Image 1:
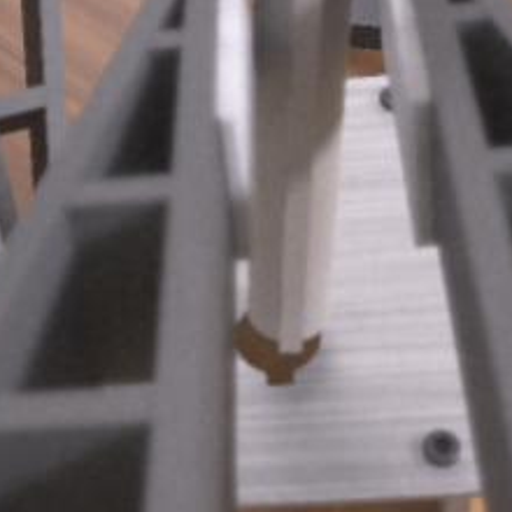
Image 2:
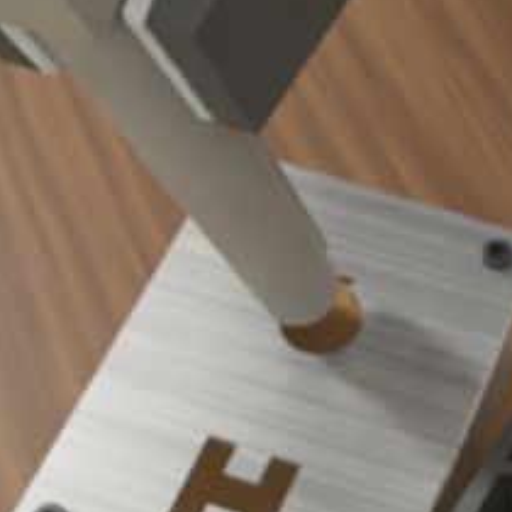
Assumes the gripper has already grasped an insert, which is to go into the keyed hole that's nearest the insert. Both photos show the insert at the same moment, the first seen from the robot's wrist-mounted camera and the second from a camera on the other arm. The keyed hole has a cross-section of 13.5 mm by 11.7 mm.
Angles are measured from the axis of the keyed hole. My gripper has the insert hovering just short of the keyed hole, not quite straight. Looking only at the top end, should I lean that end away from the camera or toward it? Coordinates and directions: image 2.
Away from the camera.
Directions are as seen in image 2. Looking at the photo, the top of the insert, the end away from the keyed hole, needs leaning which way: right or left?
right
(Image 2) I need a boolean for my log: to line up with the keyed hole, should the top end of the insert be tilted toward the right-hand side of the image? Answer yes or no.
yes
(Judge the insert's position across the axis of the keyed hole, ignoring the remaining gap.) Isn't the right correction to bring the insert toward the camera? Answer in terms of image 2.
Yes
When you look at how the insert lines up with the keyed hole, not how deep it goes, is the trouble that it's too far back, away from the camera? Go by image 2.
Yes
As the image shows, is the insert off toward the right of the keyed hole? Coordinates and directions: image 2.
No
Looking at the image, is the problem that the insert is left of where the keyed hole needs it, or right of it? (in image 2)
It's left of it.
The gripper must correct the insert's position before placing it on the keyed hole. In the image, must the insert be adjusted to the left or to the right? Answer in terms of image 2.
To the right
